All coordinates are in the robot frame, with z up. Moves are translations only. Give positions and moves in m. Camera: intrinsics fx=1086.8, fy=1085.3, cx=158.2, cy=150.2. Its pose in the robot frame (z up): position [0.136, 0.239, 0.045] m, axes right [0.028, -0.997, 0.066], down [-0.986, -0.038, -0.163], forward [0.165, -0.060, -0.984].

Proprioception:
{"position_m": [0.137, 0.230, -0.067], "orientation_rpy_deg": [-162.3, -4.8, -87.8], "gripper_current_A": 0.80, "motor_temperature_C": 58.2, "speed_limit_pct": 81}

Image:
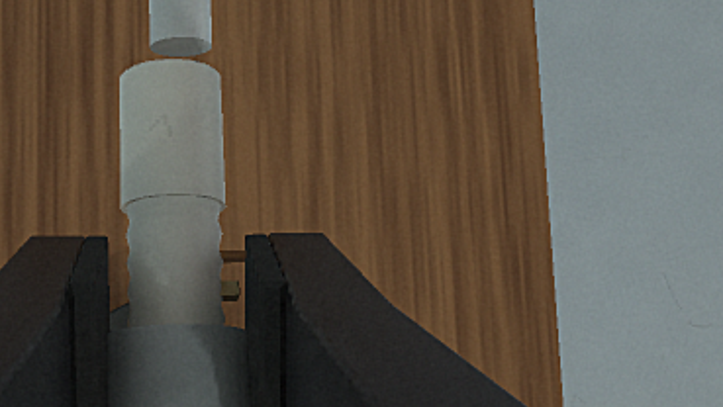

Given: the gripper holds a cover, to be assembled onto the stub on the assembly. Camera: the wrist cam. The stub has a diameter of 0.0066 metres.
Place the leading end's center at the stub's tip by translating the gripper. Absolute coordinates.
[0.140, 0.229, -0.067]
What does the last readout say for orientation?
[-162.3, -4.8, -87.8]
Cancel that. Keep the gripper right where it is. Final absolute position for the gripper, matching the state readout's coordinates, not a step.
[0.137, 0.230, -0.067]
